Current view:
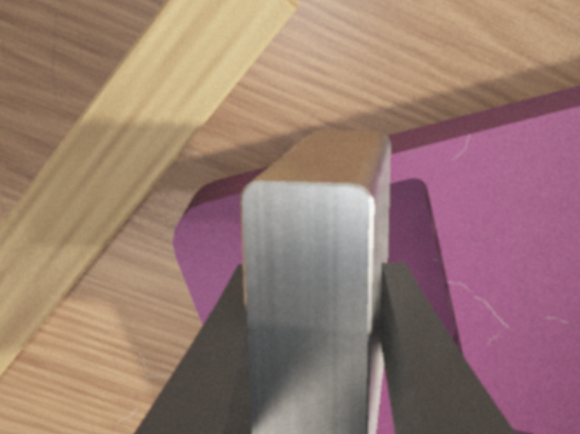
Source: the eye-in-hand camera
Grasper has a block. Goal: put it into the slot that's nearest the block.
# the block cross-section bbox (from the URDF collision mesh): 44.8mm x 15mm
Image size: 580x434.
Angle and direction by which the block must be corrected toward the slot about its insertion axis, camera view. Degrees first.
14° counterclockwise
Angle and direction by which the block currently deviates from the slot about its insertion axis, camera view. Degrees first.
14° clockwise
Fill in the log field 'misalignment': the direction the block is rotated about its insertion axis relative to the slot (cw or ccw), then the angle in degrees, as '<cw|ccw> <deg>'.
cw 14
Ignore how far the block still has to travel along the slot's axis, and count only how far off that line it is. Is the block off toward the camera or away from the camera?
toward the camera
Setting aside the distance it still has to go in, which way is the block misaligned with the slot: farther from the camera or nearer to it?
Nearer
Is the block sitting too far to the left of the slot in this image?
Yes
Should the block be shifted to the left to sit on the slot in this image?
No
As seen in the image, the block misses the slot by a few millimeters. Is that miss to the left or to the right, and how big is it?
To the left, 10.3 mm
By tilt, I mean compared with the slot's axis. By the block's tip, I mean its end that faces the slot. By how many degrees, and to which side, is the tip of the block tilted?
8° to the right
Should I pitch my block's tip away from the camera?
No.
